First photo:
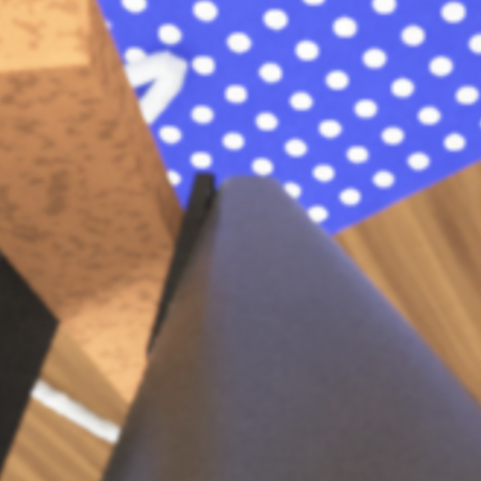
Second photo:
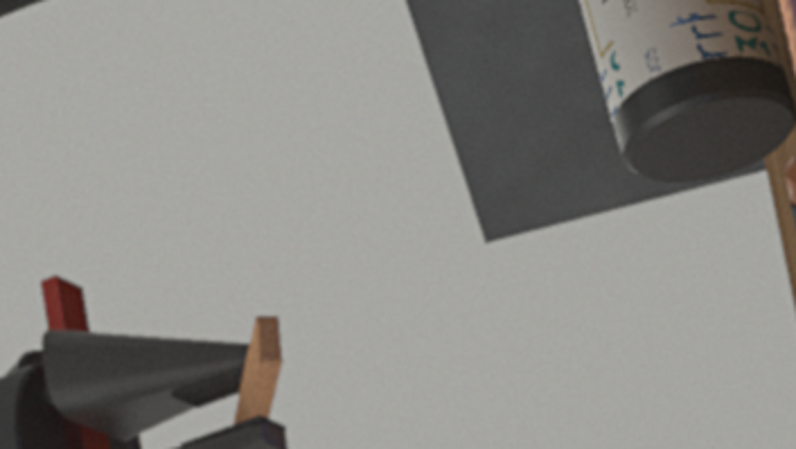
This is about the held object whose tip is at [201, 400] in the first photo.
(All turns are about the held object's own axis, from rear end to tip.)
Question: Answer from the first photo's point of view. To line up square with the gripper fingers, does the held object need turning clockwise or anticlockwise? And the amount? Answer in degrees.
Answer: 6 degrees clockwise
